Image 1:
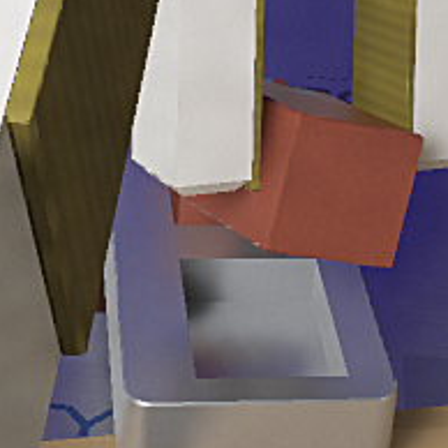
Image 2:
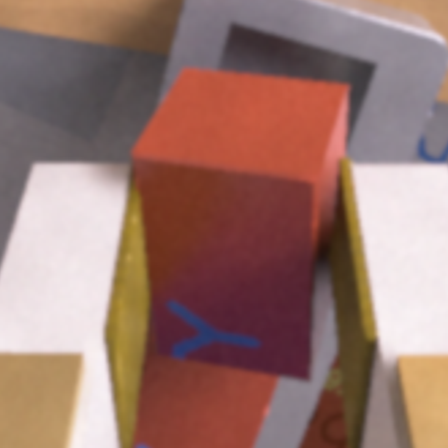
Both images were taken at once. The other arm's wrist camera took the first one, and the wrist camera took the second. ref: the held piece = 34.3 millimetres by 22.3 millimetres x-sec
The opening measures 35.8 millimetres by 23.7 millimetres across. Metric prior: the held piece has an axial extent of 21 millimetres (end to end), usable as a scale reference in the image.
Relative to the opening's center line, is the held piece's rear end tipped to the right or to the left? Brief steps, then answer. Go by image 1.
Leading end at (280, 231)
20 mm back along its center line: (311, 111)
If it were straight, that would be at (293, 119)
The difference has a component of 18.2 px to the right
At about 6.29 px/mm, that's 18.2 / 6.29 = 2.9 mm
Its rear end leans asin(2.9 / 20) = 8° that way, so its leading end points to the left
=> right

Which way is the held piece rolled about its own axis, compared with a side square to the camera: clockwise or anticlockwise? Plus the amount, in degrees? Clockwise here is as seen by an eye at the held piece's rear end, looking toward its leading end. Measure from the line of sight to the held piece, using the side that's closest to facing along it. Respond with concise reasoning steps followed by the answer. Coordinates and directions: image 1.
Across its leading end, its midline runs from (221, 223) to (337, 240)
Square to the camera, that would run from (216, 215) to (345, 247)
So it's rolled about 29° anticlockwise
=> 29° anticlockwise

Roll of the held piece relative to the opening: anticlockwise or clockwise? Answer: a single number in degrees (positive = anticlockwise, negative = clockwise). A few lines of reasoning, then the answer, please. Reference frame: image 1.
Across its leading end, its midline runs from (221, 223) to (337, 240)
Matched to the opening, that would run from (216, 218) to (344, 244)
So it's rolled about 16° anticlockwise
=> 16

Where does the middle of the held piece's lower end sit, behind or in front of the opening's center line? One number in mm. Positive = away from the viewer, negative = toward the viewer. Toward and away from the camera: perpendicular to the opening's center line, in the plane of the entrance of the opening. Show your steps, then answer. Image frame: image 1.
Image 1: leading end at (280, 231), opening at (259, 314)
Image 2: leading end at (266, 180), opening at (271, 149)
Let g be the gap along the axis, d the offset away from image 1's camera, and s the offset to the right in image 1
s ≈ 2.0 mm
In image 1 it looks 13.2 mm out along the axis: 0.85 g + 0.52 d = 13.2
In image 2 it looks -1.4 mm across the axis (right is positive): -0.57 d - 0.82 s = -1.4
Solving: g = 15.8 mm, d = -0.4 mm
=> -0.4

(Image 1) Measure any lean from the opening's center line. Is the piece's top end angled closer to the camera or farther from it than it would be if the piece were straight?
It's angled farther from the camera.

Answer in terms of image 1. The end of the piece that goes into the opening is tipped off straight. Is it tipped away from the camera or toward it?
toward
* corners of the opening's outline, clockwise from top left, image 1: (178, 258), (315, 258), (348, 375), (196, 378)
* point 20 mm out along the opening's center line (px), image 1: (271, 206)
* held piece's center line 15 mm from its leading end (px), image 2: (240, 245)
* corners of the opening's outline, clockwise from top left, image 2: (230, 21), (378, 63), (306, 261), (172, 227)
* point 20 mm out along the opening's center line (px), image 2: (278, 199)
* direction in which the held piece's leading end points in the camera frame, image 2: [0.25, -0.62, 0.74]
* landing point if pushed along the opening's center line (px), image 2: (261, 141)
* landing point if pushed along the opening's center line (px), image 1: (271, 317)

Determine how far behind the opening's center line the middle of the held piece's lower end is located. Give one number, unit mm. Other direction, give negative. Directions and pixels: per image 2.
-1.5

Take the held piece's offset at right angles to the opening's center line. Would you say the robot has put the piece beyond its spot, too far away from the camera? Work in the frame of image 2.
No
